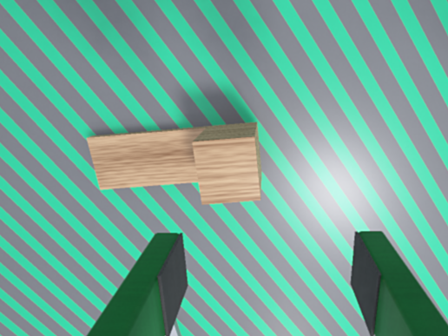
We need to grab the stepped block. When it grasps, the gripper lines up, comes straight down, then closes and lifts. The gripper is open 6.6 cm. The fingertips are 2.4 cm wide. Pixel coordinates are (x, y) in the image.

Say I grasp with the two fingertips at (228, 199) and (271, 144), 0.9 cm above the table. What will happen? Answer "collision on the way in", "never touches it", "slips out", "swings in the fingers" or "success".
slips out
